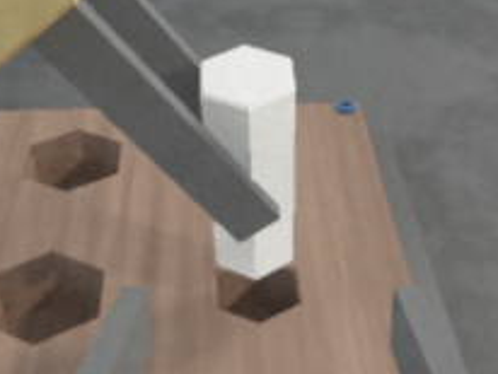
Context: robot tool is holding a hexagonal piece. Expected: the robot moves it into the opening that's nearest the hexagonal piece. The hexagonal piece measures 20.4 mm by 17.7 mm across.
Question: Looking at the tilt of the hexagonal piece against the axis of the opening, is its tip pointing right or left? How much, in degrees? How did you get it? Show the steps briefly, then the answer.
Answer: Tip at (253,248)
50 mm back along its center line: (246,76)
If it were straight, that would be at (253,59)
The difference has a component of 7.3 px left
At about 5.17 px/mm, that's 7.3 / 5.17 = 1.4 mm
Its rear end leans asin(1.4 / 50) = 2° that way, so its tip points right
Answer: 2° right
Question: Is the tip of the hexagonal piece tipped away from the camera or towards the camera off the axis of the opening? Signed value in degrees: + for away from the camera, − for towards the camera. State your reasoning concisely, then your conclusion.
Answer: Tip at (253,248)
50 mm back along its center line: (246,76)
If it were straight, that would be at (253,59)
The difference has a component of 15.2 px towards the camera
At about 2.55 px/mm, that's 15.2 / 2.55 = 6.0 mm
Its rear end leans asin(6.0 / 50) = 7° that way, so its tip points away from the camera
Answer: 7
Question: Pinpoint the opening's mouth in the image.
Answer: (256,287)
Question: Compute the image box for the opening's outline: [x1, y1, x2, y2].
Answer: [215, 257, 298, 319]
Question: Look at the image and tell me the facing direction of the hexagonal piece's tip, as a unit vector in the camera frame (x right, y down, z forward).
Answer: [0.01, 0.65, 0.76]
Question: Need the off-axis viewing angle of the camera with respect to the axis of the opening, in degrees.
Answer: 45
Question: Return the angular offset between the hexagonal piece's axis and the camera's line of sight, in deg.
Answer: 41
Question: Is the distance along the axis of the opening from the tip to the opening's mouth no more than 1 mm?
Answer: No
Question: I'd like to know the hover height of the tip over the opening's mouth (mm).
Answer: 13.0
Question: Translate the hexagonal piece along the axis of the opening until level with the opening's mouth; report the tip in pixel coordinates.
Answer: (253,286)
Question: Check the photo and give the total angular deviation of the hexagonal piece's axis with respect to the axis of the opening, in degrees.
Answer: 7
